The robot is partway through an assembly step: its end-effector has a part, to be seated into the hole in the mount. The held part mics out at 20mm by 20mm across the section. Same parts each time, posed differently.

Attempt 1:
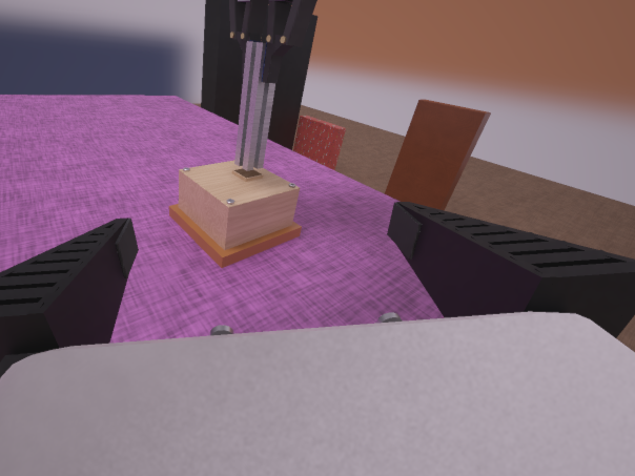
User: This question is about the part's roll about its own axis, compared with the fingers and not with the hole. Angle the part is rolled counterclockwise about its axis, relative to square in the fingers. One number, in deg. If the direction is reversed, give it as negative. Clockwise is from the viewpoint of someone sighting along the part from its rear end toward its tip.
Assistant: 0
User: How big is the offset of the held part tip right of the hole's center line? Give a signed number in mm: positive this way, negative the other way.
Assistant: 0.0
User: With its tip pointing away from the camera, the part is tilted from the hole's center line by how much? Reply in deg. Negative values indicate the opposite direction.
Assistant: 0
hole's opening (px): (247, 172)
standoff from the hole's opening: 7.0 mm

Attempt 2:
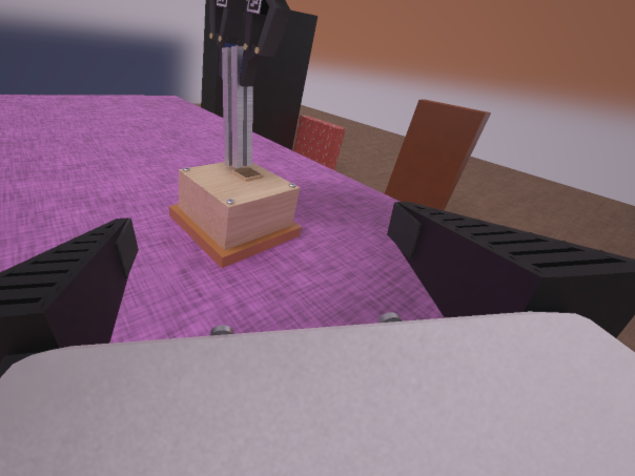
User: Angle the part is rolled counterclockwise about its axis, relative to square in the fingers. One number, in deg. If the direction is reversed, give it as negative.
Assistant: 5
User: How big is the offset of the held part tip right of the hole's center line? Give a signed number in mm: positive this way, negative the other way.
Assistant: -10.5
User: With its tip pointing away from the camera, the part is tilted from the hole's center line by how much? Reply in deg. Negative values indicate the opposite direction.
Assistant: -8
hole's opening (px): (247, 172)
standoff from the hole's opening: 2.4 mm

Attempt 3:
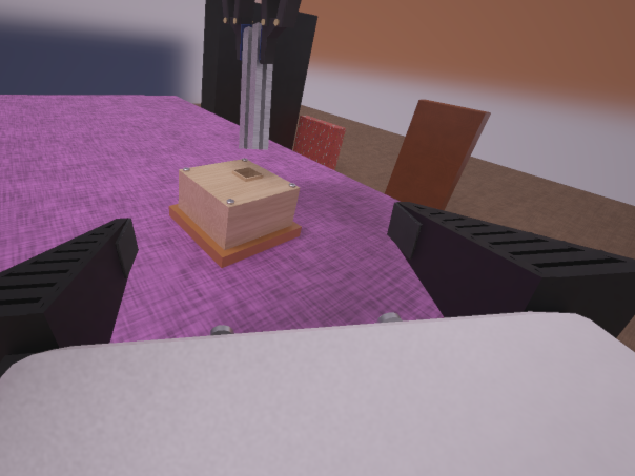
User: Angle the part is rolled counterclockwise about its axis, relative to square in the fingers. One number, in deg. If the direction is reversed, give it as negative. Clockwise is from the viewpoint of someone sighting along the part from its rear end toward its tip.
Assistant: -1
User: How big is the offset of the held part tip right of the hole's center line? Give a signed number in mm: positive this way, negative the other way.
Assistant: 2.5
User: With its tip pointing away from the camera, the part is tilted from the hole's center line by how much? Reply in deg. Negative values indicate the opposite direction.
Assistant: -18
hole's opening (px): (247, 172)
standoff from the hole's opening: 23.4 mm

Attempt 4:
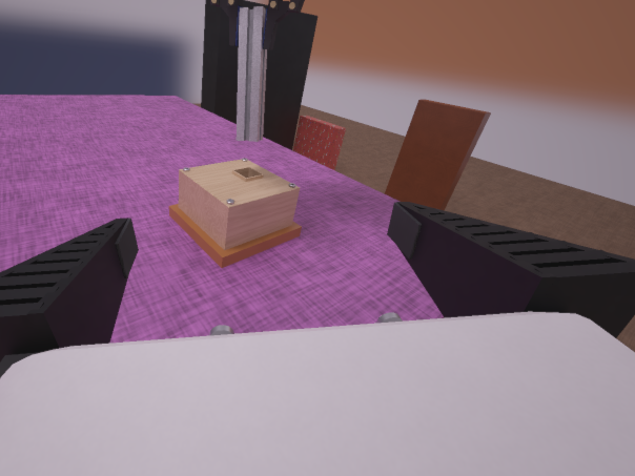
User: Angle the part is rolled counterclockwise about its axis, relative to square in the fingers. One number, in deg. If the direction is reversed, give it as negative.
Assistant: -1
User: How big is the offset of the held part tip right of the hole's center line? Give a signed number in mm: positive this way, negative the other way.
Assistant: -2.0
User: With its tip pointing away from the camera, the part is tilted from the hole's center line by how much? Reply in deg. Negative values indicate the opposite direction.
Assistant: -11
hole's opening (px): (247, 172)
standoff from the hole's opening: 32.3 mm

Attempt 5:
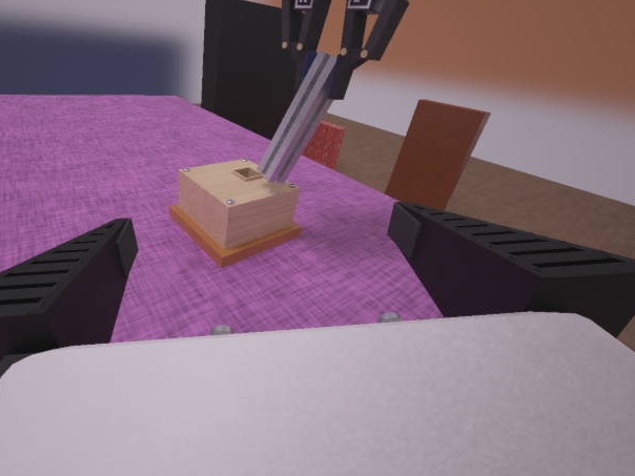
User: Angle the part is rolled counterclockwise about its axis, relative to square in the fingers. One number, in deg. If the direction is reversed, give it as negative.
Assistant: -8
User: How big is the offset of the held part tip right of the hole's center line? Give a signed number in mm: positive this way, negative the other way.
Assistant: 21.3
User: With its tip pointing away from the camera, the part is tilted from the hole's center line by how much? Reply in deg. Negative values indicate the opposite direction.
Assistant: 1
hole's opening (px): (247, 172)
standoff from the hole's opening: 8.0 mm

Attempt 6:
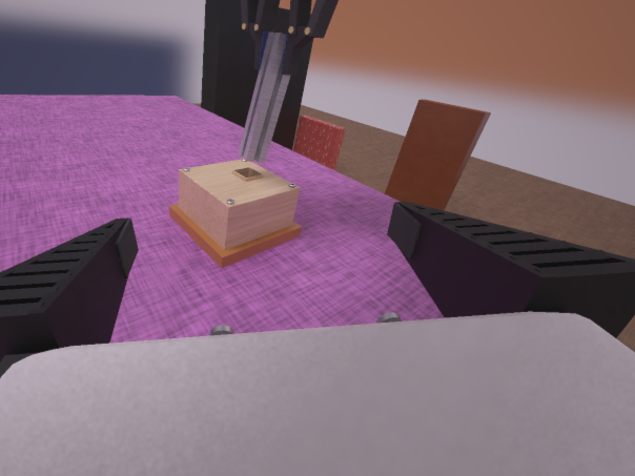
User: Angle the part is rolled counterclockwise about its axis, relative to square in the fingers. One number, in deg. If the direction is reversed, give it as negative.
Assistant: -21
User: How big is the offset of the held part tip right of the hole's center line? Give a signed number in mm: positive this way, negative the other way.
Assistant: 1.5
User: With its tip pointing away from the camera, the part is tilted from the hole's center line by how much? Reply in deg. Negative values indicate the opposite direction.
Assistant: -4
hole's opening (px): (247, 172)
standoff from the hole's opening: 15.2 mm

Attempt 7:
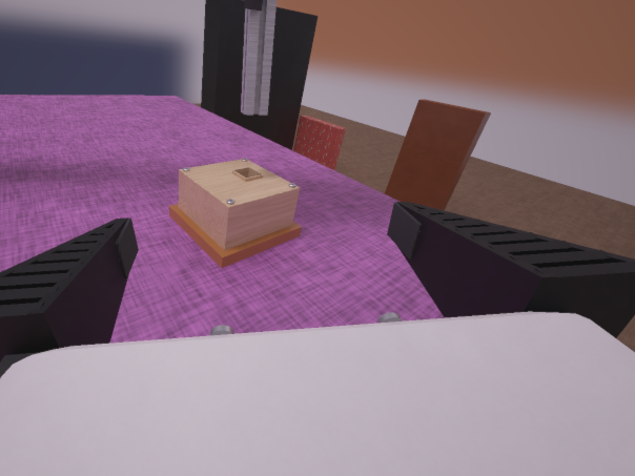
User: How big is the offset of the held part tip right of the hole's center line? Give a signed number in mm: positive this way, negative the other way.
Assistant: -1.3
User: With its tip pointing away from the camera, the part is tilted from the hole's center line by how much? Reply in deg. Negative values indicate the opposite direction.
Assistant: -5
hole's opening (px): (247, 172)
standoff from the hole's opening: 57.5 mm

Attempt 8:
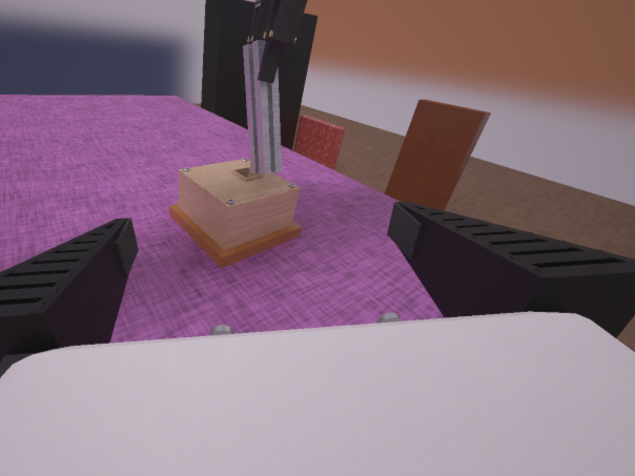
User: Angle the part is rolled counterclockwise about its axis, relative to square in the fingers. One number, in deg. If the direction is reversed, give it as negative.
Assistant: 25
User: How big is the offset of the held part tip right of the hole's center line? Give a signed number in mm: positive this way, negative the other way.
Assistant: 17.1
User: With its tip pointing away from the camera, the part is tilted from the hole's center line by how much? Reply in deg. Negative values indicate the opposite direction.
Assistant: -12
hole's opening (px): (247, 172)
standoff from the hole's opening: 10.4 mm
